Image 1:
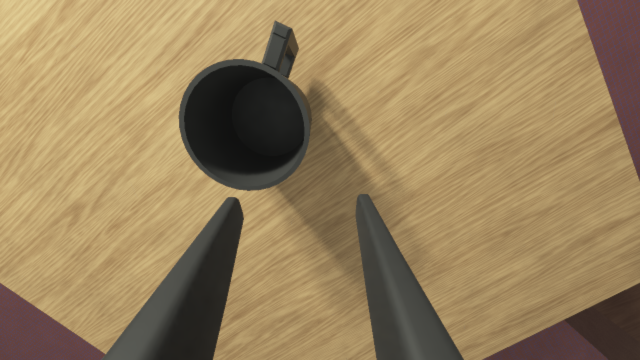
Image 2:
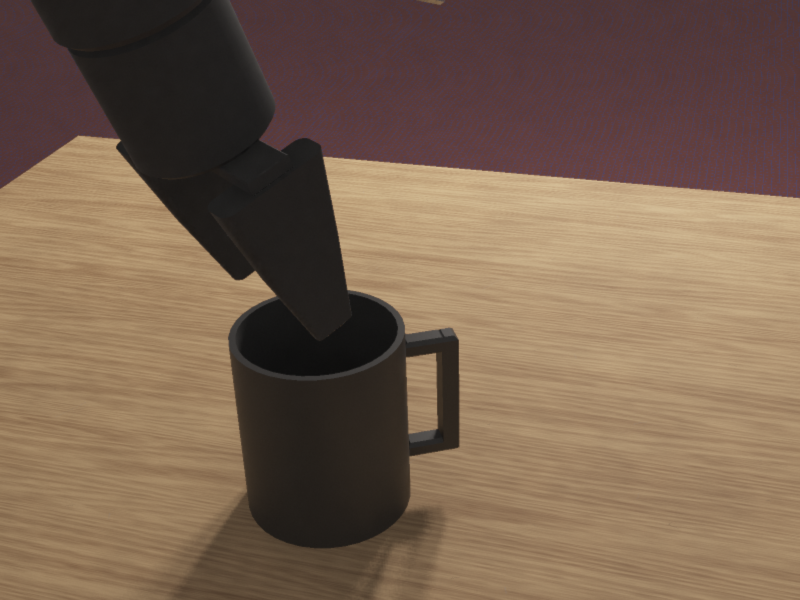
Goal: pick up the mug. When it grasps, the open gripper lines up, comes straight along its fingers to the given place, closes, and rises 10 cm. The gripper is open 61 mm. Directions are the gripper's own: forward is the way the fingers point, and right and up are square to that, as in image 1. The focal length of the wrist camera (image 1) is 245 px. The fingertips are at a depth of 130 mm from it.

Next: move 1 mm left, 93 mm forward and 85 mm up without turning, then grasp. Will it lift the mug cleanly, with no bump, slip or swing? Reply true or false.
false
